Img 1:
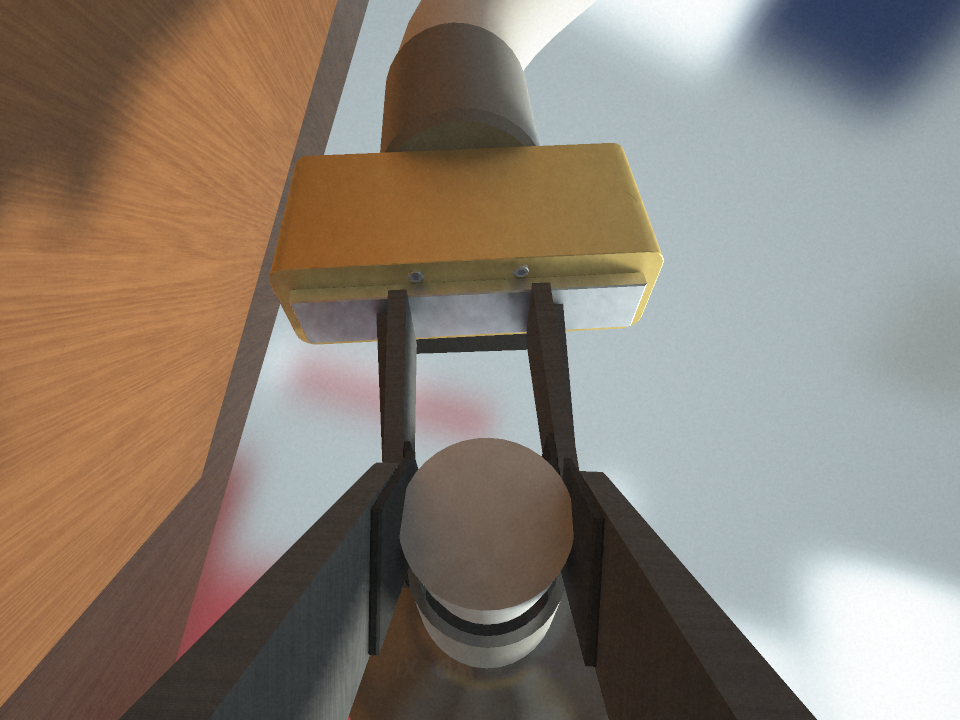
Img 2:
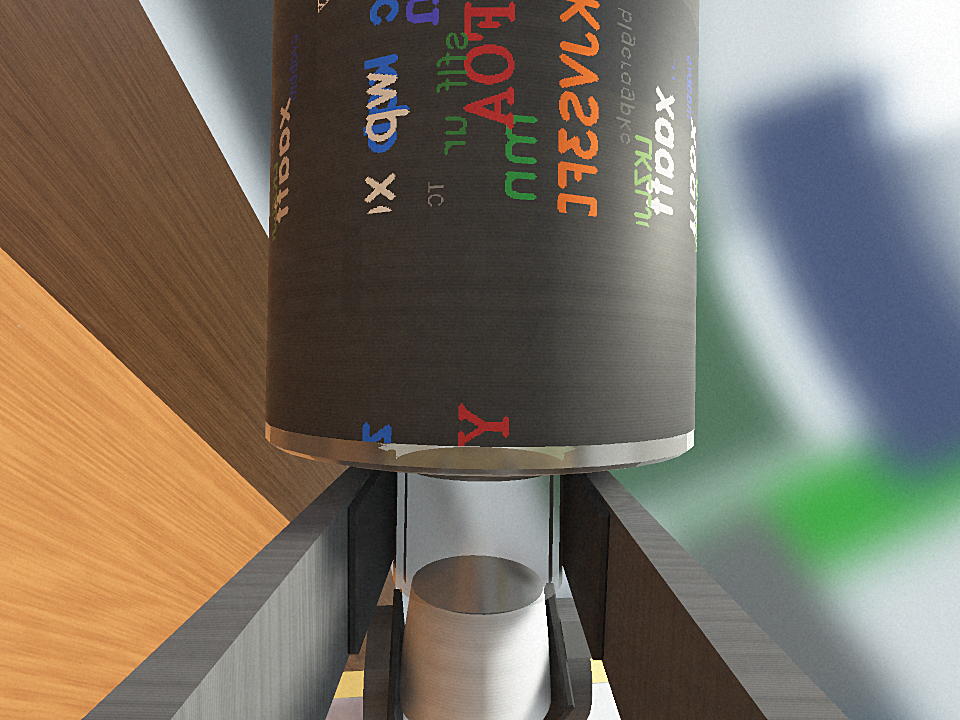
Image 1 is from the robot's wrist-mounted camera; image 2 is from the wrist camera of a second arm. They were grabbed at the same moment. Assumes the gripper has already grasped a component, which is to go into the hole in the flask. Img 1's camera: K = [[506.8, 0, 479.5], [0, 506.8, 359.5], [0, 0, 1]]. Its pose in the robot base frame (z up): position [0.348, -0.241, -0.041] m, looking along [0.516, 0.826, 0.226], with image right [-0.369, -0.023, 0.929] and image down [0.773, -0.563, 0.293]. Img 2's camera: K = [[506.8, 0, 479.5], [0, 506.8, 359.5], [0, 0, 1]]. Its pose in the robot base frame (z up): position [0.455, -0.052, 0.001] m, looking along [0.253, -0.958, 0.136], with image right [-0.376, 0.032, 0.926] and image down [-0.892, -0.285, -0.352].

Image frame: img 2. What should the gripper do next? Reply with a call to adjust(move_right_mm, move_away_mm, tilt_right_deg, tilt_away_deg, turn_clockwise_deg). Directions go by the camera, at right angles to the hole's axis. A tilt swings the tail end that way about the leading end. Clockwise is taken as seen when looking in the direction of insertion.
adjust(0.0, 0.0, 1, -1, 0)
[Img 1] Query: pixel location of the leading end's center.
(487, 554)
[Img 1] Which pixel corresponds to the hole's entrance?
(487, 557)
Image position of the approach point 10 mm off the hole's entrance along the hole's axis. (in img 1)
(487, 541)
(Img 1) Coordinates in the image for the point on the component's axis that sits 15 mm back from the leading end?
(486, 530)
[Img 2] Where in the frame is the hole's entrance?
(477, 572)
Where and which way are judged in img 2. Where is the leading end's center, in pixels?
(477, 581)
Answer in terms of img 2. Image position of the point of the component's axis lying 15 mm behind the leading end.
(475, 649)
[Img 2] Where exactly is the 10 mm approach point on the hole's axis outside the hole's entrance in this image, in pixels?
(477, 618)
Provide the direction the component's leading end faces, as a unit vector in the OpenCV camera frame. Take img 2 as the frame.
[0.03, -1.00, -0.01]
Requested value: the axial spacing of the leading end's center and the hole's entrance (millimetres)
2
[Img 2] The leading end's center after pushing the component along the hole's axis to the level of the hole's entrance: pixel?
(477, 572)
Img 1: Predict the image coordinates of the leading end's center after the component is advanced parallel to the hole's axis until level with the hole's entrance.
(487, 557)
